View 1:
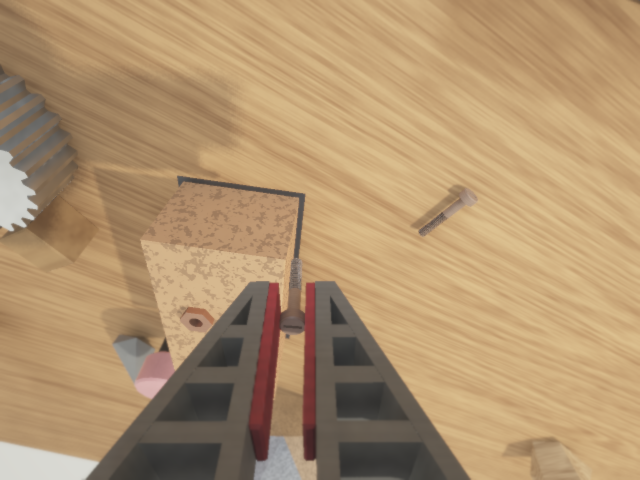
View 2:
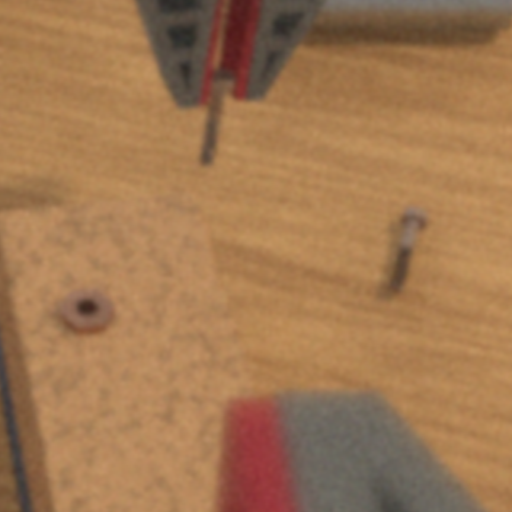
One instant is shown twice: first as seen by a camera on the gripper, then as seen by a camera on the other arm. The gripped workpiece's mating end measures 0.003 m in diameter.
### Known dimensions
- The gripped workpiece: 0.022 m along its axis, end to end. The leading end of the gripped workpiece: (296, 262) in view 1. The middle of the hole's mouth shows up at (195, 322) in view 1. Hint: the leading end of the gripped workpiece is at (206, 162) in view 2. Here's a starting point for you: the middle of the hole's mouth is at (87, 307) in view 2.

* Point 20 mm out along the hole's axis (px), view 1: (171, 381)
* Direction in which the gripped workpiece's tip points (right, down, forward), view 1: [0.00, -0.58, 0.82]
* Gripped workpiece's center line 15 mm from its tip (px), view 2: (216, 103)
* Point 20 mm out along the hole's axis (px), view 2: (89, 233)
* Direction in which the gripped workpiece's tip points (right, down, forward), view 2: [-0.05, 0.77, 0.64]
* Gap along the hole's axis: 1.3 mm
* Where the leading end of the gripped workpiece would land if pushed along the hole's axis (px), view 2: (206, 167)
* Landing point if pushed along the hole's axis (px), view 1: (297, 258)

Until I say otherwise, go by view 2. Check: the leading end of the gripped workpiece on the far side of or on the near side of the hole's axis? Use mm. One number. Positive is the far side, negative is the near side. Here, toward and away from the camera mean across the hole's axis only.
39.8

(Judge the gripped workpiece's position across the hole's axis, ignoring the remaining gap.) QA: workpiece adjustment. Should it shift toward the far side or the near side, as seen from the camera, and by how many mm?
Near side, 39.8 mm

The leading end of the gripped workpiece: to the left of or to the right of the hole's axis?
Right

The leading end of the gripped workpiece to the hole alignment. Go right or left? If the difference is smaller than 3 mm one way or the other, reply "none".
Left

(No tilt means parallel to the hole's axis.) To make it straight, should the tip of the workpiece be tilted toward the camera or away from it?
The tip should be tilted 5° away from the camera.

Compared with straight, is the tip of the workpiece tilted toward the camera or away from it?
The tip is tilted 5° toward the camera.

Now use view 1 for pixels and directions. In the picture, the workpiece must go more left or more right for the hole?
More left

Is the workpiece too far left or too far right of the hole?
right

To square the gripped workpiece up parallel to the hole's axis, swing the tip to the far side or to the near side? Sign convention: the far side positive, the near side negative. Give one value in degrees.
-5
